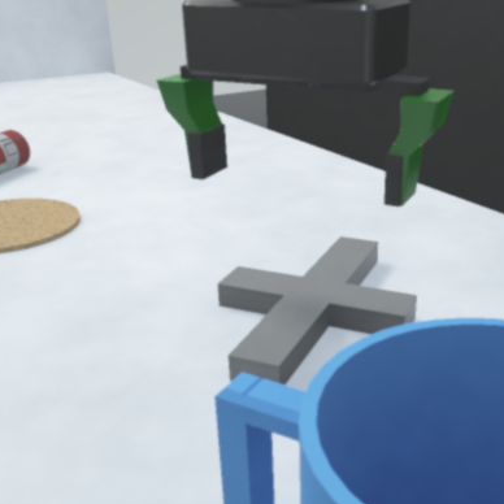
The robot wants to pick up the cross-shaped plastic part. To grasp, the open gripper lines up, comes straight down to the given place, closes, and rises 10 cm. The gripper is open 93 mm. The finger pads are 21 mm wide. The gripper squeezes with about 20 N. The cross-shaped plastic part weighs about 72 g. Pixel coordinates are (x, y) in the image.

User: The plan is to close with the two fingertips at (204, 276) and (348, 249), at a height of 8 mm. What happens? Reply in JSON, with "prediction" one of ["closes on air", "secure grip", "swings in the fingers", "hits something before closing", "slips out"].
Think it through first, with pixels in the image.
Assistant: Way in: a finger hits the cross-shaped plastic part at (358, 247).
Answer: {"prediction": "hits something before closing"}
